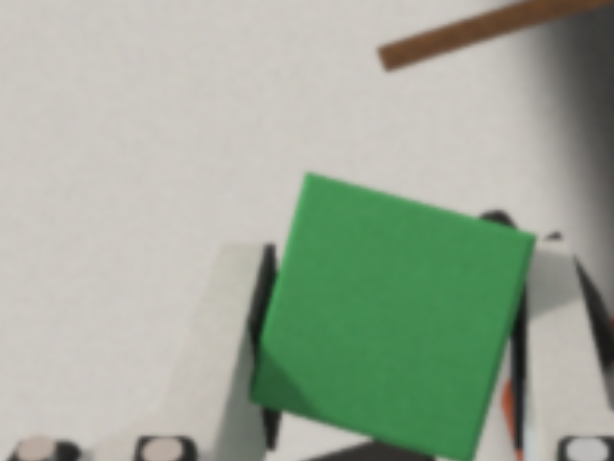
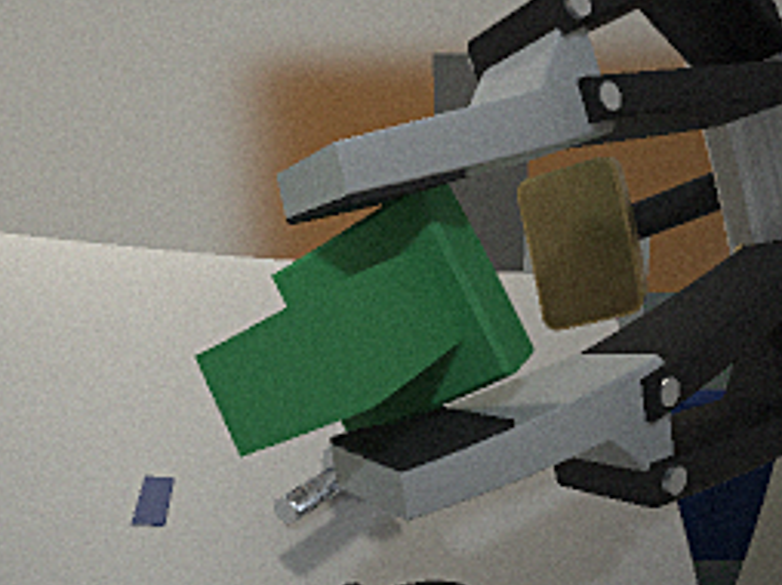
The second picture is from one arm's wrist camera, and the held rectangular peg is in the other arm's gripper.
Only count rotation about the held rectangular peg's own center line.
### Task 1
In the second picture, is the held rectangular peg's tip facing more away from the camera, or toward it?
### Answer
toward
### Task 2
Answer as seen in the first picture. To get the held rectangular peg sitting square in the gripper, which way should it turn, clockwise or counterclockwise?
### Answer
counterclockwise
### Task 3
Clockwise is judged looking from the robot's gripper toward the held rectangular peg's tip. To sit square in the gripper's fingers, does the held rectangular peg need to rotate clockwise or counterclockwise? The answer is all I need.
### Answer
counterclockwise
